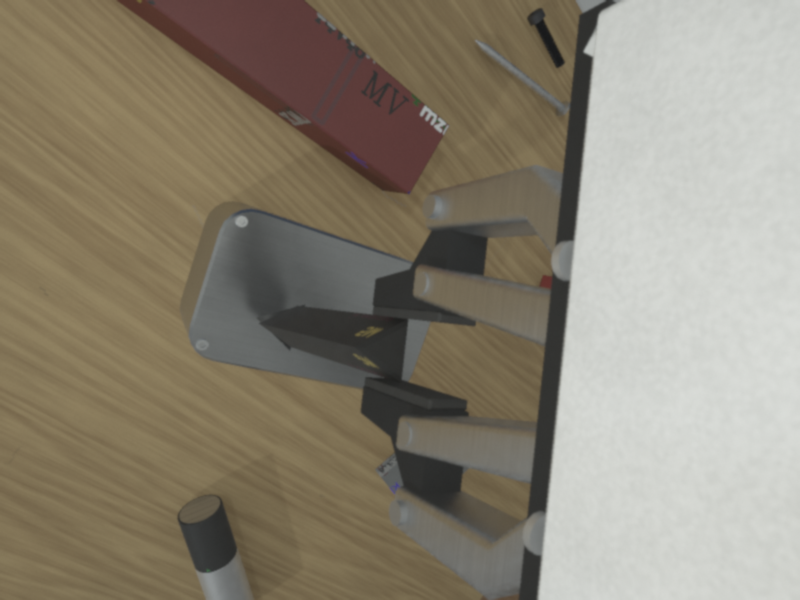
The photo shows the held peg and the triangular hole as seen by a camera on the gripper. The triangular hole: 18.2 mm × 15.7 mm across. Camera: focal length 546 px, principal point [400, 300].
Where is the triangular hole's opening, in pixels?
[284, 324]
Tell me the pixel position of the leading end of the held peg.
[282, 325]
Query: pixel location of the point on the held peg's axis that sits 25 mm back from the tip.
[307, 331]
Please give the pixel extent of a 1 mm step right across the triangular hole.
2.8
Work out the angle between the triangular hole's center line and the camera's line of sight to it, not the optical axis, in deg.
22
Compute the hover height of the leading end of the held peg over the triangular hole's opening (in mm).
7.3
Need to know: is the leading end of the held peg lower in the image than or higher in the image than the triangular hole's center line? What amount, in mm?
2.1 mm higher
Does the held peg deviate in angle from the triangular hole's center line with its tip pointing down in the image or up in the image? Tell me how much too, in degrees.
11° down
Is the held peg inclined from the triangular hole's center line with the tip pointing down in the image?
yes
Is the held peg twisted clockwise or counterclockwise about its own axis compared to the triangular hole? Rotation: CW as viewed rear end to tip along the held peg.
counterclockwise
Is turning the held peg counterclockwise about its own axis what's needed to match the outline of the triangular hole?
no
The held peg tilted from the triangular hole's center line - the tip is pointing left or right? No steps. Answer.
left
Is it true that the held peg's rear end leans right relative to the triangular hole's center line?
yes
